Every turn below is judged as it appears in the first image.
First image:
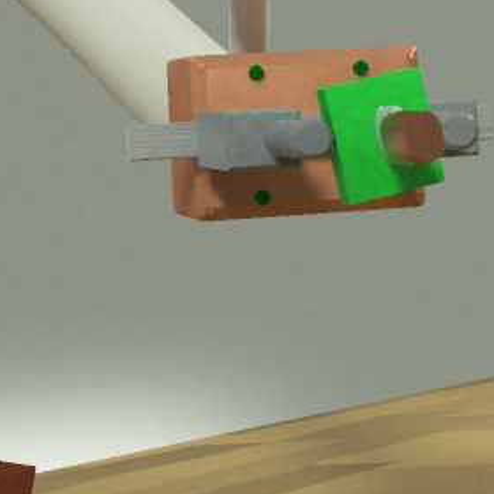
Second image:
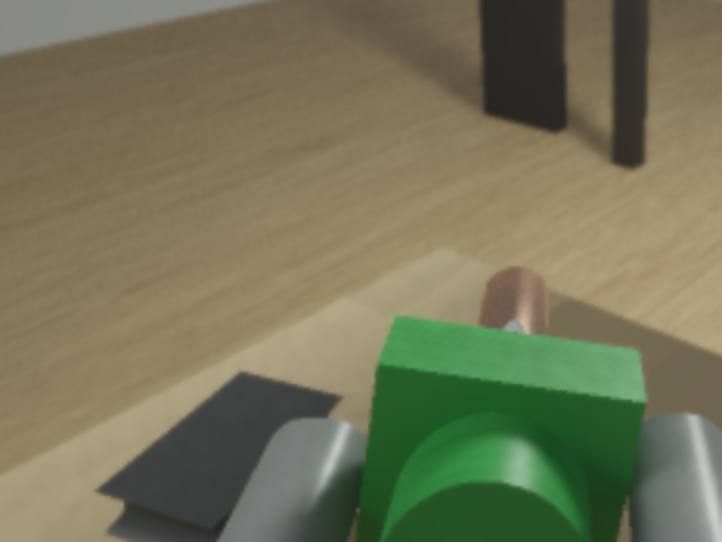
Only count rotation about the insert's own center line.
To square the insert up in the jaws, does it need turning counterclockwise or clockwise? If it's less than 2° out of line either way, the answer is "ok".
clockwise

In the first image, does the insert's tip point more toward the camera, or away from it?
toward

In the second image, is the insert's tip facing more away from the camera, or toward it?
away
